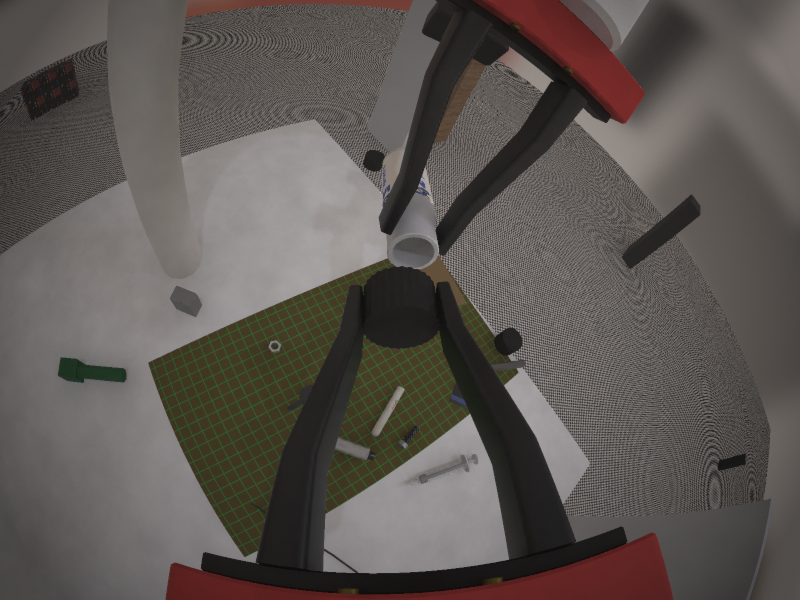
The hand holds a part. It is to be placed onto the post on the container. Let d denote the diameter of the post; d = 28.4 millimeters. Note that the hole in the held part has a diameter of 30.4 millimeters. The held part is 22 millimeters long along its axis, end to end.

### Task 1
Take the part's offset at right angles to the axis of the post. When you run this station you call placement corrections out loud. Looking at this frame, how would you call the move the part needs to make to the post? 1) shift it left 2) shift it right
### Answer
2
